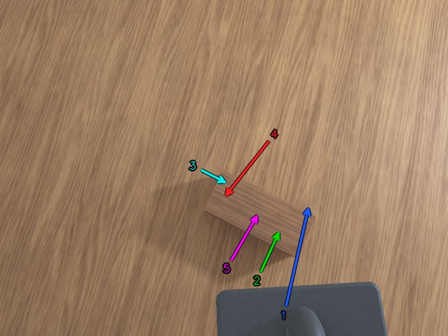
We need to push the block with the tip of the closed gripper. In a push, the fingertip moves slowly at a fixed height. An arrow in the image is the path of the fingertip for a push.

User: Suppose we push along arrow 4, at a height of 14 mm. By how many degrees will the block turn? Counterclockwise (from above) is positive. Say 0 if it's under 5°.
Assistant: 25
